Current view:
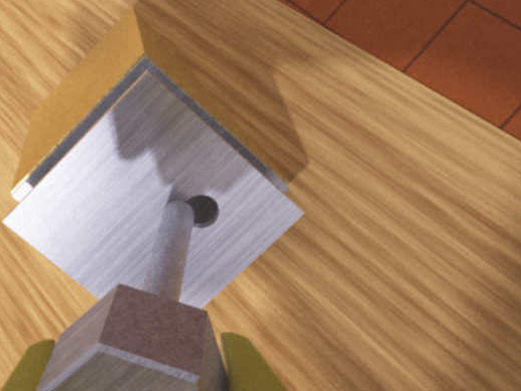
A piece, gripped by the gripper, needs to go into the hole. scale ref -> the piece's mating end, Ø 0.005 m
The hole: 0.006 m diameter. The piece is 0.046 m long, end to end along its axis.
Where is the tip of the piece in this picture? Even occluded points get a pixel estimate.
(179, 213)

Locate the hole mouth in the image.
(201, 211)

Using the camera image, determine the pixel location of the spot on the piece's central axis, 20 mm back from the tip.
(163, 282)

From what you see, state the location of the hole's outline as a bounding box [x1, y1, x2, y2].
[182, 194, 219, 228]

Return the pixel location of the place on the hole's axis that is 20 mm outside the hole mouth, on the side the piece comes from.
(218, 280)

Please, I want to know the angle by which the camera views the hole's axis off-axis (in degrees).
28°

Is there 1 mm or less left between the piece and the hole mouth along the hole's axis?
yes

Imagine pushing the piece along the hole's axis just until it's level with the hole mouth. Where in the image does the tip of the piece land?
(178, 212)

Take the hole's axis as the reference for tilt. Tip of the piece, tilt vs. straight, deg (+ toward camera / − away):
-3°

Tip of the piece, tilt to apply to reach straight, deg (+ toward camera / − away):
3°

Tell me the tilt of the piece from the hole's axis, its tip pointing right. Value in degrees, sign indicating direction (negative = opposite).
11

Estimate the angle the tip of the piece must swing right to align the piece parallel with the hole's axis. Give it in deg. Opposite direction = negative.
-11
